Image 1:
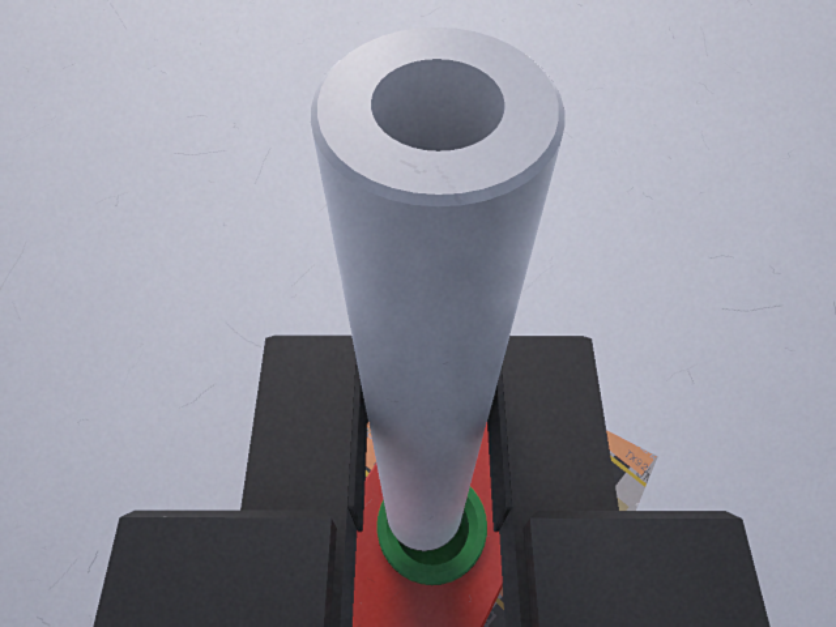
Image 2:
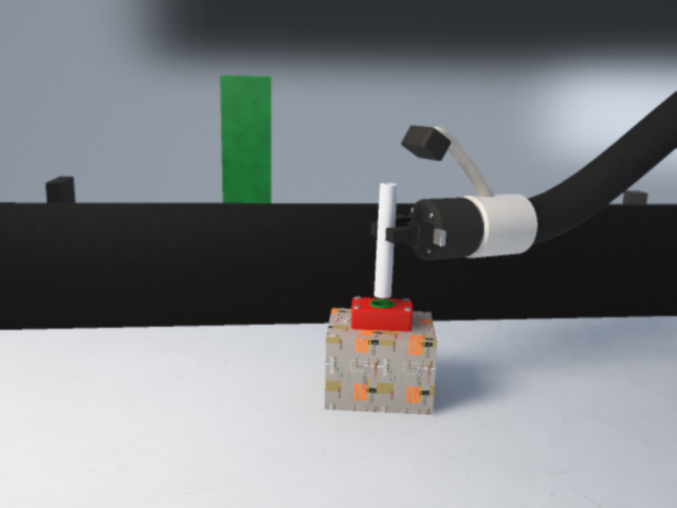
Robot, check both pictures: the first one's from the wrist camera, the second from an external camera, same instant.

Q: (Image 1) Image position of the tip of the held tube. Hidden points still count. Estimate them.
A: (424,510)
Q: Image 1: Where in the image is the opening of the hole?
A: (432,524)
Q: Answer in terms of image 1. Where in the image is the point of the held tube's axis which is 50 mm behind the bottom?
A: (426,437)
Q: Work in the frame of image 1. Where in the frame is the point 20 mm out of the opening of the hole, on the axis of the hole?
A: (433,501)
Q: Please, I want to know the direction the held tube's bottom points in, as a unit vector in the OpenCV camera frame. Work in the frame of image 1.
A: [0.00, 0.51, 0.86]
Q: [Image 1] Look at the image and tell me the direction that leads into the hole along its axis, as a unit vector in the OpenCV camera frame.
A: [0.01, 0.53, 0.85]
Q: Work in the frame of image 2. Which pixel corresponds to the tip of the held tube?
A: (382,295)
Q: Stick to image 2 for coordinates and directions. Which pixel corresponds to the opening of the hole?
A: (382,302)
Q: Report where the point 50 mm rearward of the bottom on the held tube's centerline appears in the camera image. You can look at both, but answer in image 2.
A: (385,248)
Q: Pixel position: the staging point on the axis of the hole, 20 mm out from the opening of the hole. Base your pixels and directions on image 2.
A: (383,284)
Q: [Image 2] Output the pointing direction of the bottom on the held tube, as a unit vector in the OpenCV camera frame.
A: [-0.04, 0.97, 0.23]
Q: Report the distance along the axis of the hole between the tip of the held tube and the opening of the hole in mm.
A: 8 mm
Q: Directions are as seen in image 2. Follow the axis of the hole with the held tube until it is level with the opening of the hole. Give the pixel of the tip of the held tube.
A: (382,303)
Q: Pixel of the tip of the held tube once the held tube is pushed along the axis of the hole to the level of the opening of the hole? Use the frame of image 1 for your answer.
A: (424,519)
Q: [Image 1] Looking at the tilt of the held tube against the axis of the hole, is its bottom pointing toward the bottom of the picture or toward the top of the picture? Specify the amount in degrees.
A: up, 1 degree
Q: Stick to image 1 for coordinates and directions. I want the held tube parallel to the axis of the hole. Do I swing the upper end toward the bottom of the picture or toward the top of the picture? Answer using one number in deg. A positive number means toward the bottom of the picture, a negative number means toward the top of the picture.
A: -1
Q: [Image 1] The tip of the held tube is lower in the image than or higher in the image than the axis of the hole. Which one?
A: higher
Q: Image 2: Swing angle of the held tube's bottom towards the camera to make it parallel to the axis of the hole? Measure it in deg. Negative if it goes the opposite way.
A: -1
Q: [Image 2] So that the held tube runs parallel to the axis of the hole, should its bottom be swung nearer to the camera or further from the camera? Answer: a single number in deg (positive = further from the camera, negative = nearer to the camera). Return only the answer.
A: +1
